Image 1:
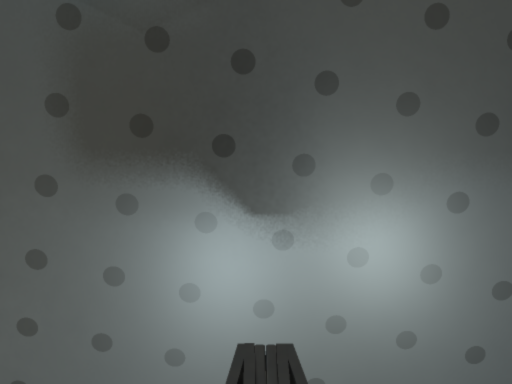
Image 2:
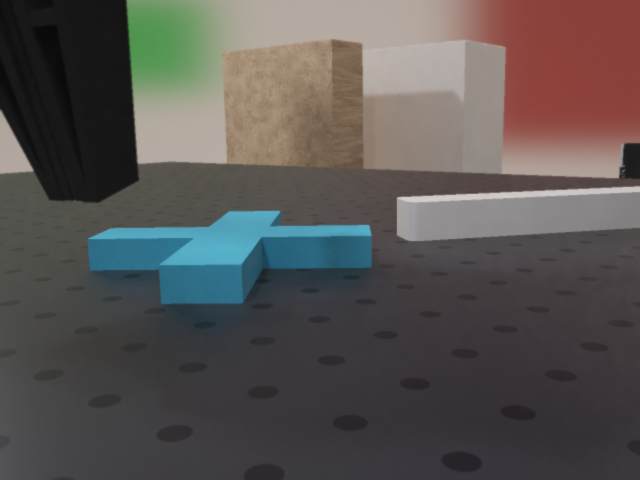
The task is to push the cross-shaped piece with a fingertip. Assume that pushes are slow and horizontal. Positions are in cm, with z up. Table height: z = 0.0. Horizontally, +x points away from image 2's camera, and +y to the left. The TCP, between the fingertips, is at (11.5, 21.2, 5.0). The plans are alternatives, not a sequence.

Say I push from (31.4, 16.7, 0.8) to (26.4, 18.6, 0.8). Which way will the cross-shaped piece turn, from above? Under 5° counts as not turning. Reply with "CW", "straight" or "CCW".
CW

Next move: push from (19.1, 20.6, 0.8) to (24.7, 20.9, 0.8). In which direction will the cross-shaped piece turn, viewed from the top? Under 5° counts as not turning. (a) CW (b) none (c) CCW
b

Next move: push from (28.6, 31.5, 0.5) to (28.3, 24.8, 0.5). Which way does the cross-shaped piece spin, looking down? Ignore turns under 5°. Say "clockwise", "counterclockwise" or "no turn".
no turn

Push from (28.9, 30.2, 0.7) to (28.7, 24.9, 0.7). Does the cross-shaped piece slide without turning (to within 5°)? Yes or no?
Yes

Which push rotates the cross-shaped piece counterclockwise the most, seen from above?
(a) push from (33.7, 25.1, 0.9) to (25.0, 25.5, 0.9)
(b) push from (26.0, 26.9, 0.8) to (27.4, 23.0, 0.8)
(a)

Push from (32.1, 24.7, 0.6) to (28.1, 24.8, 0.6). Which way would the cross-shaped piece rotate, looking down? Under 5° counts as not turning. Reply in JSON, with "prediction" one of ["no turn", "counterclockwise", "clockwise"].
{"prediction": "counterclockwise"}

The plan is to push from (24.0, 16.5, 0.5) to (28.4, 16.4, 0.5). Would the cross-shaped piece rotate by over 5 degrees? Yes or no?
Yes

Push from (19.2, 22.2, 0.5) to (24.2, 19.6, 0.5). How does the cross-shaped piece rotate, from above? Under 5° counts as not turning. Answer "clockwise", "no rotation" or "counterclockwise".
counterclockwise
